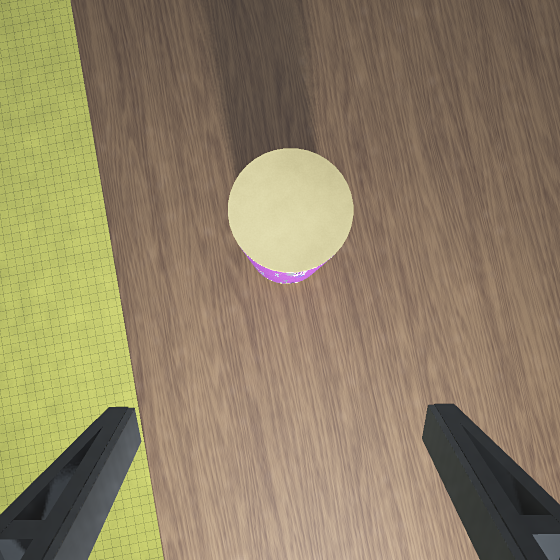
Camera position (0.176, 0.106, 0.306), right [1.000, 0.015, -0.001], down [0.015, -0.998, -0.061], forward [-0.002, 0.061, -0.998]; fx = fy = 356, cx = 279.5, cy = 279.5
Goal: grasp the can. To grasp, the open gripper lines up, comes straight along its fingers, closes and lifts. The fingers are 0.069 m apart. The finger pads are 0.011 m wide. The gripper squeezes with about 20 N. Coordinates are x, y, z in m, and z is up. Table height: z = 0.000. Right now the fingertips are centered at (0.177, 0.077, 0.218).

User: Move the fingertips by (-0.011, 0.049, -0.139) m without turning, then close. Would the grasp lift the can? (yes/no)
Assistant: no
